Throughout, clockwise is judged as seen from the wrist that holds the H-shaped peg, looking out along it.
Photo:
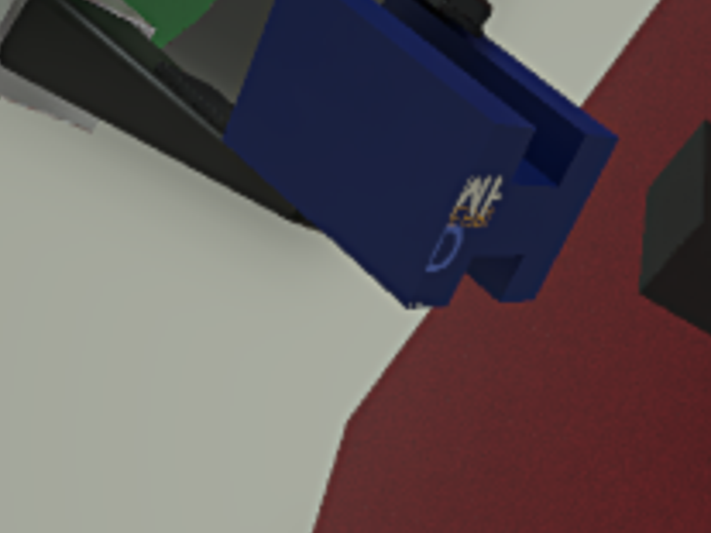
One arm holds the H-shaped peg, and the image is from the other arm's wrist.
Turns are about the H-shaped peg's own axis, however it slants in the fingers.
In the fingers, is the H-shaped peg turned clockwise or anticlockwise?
clockwise

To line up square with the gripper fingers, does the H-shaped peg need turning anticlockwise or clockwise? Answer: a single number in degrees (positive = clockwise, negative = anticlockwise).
-15
